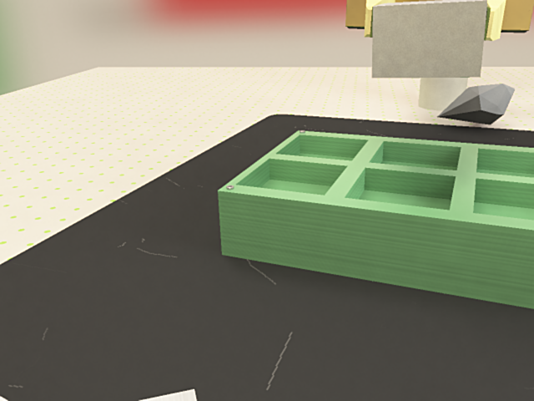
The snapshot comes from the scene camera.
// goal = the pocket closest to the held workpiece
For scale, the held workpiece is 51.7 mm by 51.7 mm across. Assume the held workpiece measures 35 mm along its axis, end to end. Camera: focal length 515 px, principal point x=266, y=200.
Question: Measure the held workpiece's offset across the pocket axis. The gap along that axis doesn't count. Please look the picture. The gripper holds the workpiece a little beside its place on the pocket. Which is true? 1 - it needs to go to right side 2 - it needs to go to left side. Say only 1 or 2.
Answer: 2
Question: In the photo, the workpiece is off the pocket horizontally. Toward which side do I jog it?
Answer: The left side
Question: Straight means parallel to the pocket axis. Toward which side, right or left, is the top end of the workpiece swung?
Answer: left
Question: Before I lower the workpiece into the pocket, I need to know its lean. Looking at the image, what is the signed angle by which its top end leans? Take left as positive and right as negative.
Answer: 1.9°
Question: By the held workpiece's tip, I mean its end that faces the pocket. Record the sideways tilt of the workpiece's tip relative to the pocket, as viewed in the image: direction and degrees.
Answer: Right, 1.9°
